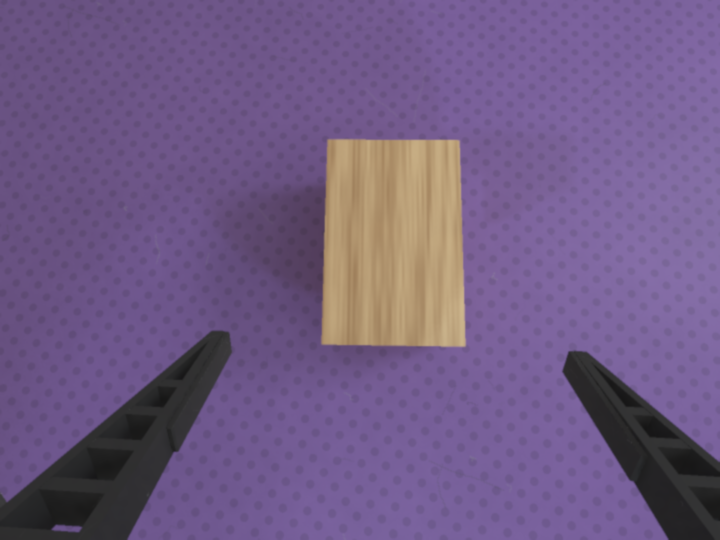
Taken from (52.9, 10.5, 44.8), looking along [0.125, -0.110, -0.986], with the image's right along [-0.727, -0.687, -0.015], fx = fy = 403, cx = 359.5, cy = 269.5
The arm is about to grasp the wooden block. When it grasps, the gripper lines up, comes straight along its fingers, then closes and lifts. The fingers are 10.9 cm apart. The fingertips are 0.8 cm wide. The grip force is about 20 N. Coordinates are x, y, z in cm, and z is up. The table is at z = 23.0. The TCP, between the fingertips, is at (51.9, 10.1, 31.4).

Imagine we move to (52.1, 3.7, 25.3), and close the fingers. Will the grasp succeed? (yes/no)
no

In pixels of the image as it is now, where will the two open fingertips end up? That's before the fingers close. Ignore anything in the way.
(361, 243) and (584, 254)

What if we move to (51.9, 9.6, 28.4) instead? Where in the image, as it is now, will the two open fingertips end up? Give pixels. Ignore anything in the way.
(264, 334) and (538, 349)

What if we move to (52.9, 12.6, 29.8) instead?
(176, 374) and (477, 392)
